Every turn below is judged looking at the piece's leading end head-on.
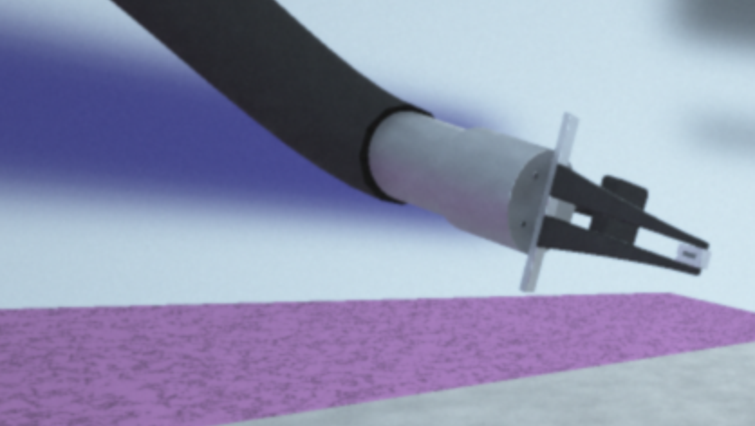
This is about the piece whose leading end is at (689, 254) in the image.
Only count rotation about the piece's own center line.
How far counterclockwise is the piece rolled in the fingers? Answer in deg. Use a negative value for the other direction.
4
